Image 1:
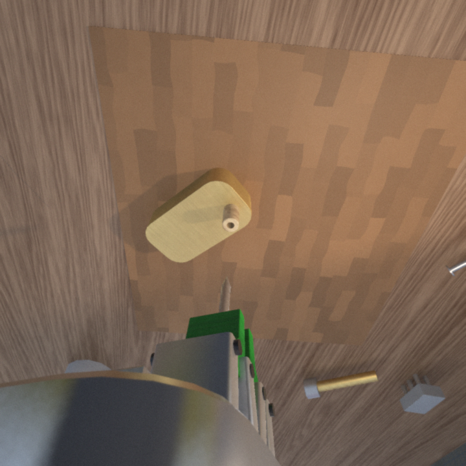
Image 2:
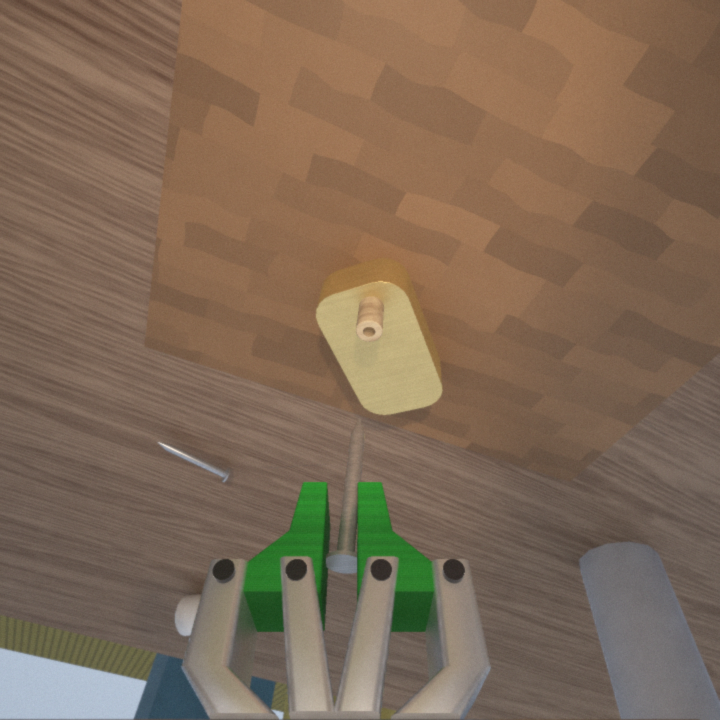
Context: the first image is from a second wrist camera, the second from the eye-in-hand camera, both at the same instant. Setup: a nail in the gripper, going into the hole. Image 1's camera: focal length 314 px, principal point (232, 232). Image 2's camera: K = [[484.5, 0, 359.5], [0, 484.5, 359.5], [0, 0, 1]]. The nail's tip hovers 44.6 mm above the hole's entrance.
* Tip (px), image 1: (226, 276)
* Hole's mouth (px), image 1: (230, 225)
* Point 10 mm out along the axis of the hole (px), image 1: (230, 235)
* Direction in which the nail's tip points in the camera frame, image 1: [0.05, -0.59, 0.81]
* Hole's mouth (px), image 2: (369, 331)
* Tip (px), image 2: (359, 418)
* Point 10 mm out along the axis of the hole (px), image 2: (367, 348)
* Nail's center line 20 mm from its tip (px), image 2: (353, 472)
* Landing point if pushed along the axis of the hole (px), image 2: (368, 332)
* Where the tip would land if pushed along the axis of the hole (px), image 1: (229, 225)
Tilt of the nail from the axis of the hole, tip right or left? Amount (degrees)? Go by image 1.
1° right
